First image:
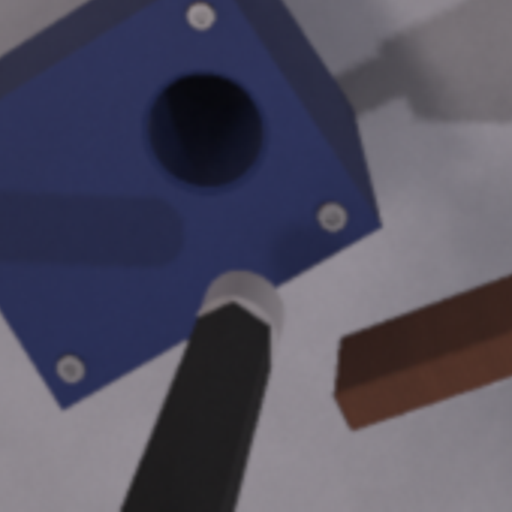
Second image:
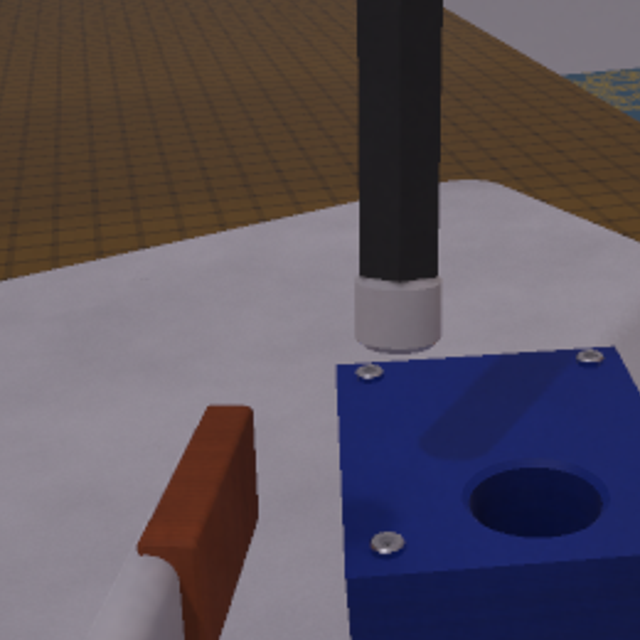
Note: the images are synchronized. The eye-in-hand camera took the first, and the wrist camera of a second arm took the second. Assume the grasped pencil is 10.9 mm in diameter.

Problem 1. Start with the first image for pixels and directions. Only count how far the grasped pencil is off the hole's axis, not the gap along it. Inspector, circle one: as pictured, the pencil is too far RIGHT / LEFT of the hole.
Right
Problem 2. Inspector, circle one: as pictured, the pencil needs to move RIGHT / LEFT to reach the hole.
Left
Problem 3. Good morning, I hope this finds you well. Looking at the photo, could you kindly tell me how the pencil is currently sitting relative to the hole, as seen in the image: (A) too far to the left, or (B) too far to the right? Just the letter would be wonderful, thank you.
B
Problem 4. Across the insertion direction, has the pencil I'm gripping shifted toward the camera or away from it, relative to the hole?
It has shifted away from the camera.
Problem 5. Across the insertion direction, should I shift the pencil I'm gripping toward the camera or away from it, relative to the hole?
I should shift it toward the camera.
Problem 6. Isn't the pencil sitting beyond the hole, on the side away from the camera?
Yes
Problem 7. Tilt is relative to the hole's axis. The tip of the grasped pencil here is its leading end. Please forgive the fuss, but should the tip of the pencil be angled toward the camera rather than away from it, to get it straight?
No
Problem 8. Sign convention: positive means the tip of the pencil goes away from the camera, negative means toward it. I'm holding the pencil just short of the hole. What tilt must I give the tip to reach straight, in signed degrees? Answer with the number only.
2.0
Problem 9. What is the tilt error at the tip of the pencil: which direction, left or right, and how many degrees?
Right, 7.9°
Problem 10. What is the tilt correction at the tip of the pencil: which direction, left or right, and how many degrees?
Left, 7.9°
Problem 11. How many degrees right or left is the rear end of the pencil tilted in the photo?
7.9° left.
